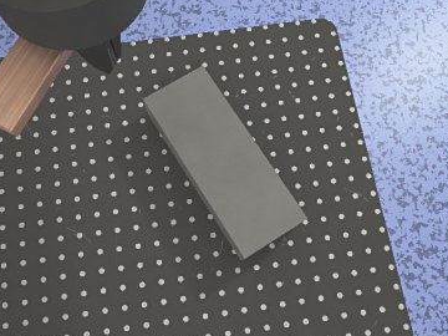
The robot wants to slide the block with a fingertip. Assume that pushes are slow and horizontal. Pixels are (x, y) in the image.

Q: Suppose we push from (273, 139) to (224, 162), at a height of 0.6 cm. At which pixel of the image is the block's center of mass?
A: (221, 162)

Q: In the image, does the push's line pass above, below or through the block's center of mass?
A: Through it

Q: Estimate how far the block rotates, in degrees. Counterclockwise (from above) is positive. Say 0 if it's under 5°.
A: 0
